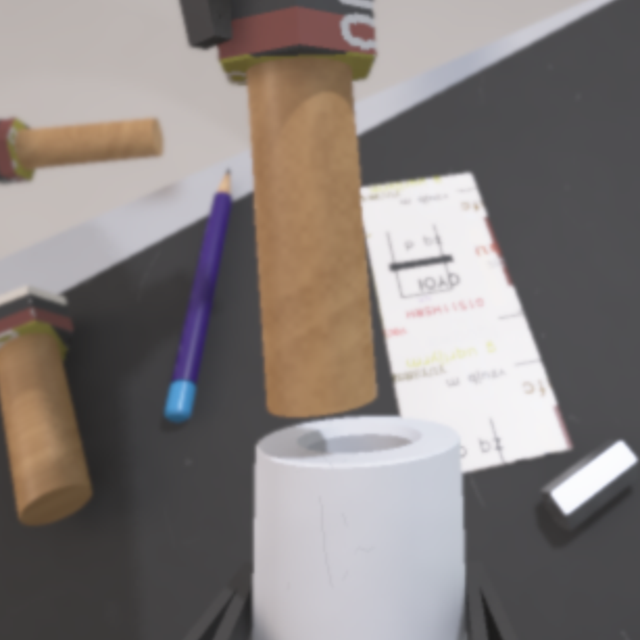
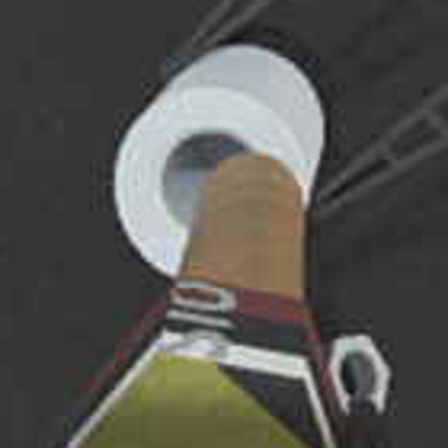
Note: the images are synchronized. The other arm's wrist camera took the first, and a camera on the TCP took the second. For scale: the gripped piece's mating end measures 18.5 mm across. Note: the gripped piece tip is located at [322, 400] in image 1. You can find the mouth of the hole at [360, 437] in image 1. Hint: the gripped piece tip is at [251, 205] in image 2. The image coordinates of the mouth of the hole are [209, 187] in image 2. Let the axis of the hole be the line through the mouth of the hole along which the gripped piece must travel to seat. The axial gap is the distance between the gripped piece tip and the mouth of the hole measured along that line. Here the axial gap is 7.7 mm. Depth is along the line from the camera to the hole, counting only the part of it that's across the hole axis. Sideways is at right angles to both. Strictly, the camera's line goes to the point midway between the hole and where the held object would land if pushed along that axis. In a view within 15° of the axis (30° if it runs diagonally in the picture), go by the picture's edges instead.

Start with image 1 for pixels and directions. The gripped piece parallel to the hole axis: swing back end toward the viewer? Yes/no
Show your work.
Tip at [322, 400]
50 mm back along its center line: [302, 114]
If it were straight, that would be at [323, 118]
The difference has a component of 5.5 px toward the viewer
At about 1.46 px/mm, that's 5.5 / 1.46 = 3.8 mm
Its back end leans asin(3.8 / 50) = 4° that way, so its tip points away from the viewer
So: no
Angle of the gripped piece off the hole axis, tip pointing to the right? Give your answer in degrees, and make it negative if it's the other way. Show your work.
Tip at [322, 400]
50 mm back along its center line: [302, 114]
If it were straight, that would be at [323, 118]
The difference has a component of 19.9 px to the left
At about 5.6 px/mm, that's 19.9 / 5.6 = 3.6 mm
Its back end leans asin(3.6 / 50) = 4° that way, so its tip points to the right
So: +4
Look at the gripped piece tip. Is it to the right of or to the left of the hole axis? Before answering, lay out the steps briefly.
Tip at [322, 400], hole at [360, 437]
Gap along the axis ≈ 7.7 mm
Pushed straight in, it lands at [322, 447]
Its miss has a component of 37.4 px to the left
Scale that way ≈ 5.75 px/mm
Offset = 37.4 / 5.75 = 6.5 mm
So: left
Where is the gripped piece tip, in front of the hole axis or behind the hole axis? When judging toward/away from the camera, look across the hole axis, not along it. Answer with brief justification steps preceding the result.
Image 1: tip at [322, 400], hole at [360, 437]
Image 2: tip at [251, 205], hole at [209, 187]
Let g be the gap along the axis, d the offset away from image 1's camera, and s the offset to the right in image 1
s ≈ -6.5 mm
In image 1 it looks 6.2 mm out along the axis: 0.98 g + 0.21 d + 0.01 s = 6.2
In image 2 it looks -1.1 mm out along the axis: 0.4 g + 0.89 d - 0.24 s = -1.1
Solving: g = 7.8 mm, d = -6.5 mm
So: in front
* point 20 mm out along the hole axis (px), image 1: [359, 324]
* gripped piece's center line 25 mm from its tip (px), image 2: [241, 269]
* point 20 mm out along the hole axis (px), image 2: [184, 233]
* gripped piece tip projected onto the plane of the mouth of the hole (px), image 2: [258, 188]
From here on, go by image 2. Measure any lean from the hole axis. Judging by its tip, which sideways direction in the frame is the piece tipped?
Left
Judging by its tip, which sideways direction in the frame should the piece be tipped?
Right
